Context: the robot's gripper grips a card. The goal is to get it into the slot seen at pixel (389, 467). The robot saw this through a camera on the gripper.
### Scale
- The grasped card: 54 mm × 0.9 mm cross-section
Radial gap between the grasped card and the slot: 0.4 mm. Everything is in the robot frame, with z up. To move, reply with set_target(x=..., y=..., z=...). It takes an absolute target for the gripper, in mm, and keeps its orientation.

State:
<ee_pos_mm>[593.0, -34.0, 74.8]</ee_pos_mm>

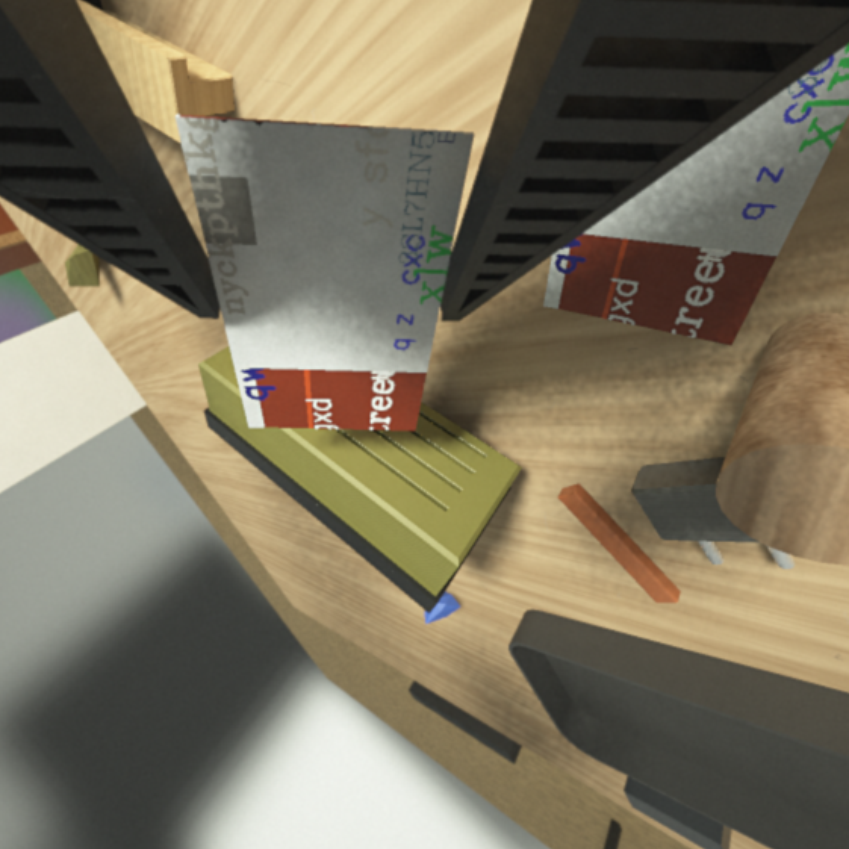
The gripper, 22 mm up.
set_target(x=593.0, y=-34.0, z=96.8)
